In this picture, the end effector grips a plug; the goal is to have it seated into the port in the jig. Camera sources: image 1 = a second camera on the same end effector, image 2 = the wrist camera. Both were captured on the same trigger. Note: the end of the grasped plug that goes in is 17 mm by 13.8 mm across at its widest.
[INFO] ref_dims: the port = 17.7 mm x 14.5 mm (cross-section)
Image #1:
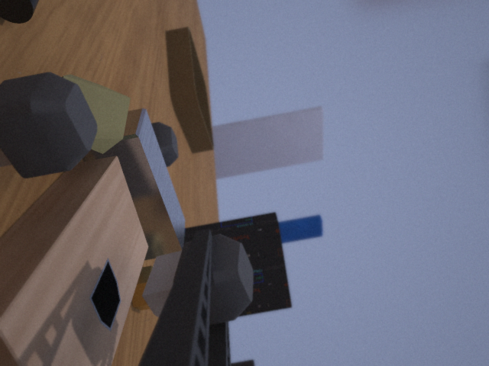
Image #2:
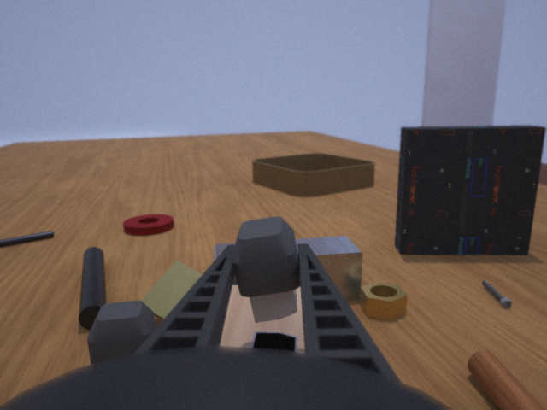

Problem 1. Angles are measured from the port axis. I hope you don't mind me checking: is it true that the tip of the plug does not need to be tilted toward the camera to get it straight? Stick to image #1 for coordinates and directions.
No
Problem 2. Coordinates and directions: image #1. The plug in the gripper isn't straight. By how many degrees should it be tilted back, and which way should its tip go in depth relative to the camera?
11°, tip toward the camera
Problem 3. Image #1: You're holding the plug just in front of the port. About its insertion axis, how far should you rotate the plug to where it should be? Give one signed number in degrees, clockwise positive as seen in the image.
+4°
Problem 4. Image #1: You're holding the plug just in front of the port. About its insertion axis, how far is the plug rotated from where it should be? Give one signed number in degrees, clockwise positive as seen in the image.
-4°
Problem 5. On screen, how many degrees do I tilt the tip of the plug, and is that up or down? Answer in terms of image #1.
2°, up
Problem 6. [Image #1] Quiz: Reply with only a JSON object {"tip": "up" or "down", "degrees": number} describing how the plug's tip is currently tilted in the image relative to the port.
{"tip": "down", "degrees": 2}
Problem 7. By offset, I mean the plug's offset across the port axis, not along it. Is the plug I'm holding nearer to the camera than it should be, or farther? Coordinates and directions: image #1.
It's farther than it should be.
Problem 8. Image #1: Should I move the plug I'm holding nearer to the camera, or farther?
I should move it nearer.
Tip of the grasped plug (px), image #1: [158, 290]
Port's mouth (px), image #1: [107, 296]
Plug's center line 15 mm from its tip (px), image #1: [202, 281]
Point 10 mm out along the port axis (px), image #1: [139, 291]
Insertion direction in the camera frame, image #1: [-0.98, 0.18, 0.02]
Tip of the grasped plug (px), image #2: [276, 305]
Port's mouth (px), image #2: [273, 346]
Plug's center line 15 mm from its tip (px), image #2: [268, 266]
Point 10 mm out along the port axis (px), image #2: [273, 320]
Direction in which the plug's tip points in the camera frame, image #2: [0.17, 0.92, 0.36]
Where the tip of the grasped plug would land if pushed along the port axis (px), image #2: [277, 346]
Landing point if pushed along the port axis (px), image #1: [109, 299]
